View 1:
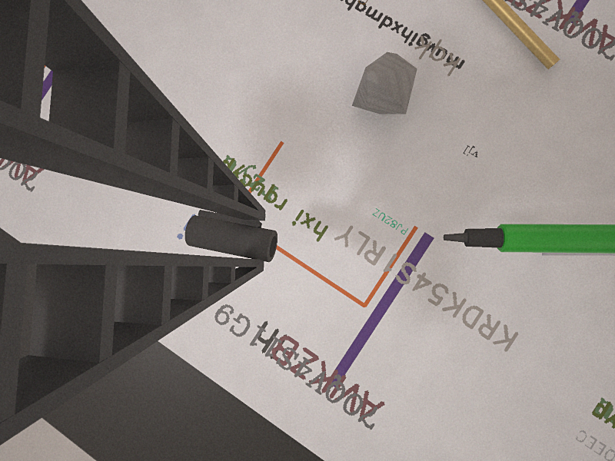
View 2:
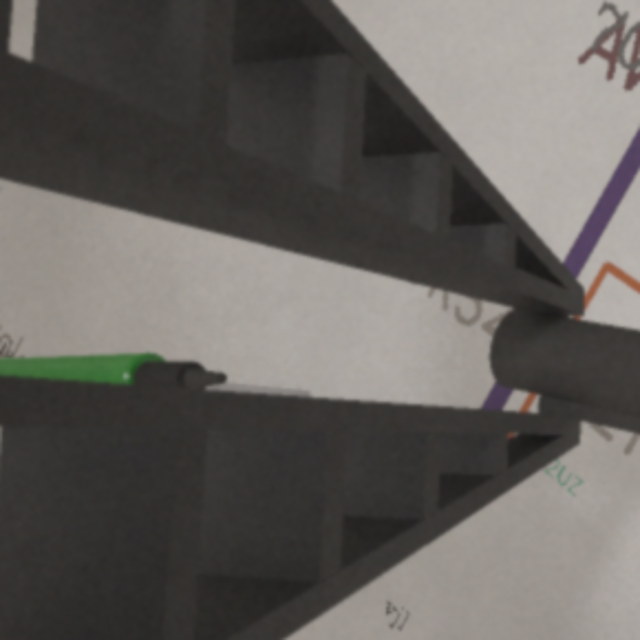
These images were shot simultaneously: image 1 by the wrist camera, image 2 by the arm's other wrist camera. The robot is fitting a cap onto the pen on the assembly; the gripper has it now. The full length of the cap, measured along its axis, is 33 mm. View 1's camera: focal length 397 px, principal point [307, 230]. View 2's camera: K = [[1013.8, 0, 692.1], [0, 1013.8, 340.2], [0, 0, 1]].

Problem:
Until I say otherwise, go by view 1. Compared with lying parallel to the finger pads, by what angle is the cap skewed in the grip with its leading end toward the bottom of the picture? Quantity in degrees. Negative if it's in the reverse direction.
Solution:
10
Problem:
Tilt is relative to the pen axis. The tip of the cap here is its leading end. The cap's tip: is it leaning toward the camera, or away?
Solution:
toward
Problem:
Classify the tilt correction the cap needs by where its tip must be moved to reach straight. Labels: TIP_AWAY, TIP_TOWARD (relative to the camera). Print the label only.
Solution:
TIP_AWAY
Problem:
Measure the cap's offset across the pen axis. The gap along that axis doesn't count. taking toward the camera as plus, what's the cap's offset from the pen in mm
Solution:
-1.2 mm
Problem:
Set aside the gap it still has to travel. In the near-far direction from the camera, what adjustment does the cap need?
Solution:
Move it nearer the camera.
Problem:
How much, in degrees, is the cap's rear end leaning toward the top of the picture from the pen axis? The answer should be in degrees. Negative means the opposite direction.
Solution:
10
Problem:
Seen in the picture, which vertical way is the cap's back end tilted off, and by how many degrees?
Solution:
Up, 10°
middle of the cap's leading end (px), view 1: [272, 246]
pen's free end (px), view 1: [444, 237]
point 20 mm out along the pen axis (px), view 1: [387, 237]
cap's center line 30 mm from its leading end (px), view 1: [199, 231]
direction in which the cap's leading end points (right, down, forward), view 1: [0.97, 0.18, -0.17]
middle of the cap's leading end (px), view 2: [512, 348]
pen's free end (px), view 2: [222, 378]
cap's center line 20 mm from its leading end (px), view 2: [629, 370]
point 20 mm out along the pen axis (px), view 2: [302, 376]
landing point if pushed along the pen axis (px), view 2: [230, 357]
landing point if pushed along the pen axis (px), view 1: [443, 248]
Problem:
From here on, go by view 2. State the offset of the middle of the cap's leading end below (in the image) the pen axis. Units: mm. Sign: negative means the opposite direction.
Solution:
-3.7
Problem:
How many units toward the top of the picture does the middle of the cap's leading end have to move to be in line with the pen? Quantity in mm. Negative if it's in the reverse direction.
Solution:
-3.7
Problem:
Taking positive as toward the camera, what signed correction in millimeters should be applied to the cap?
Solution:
+1.8 mm
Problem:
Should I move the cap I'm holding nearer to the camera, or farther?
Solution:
I should move it nearer.
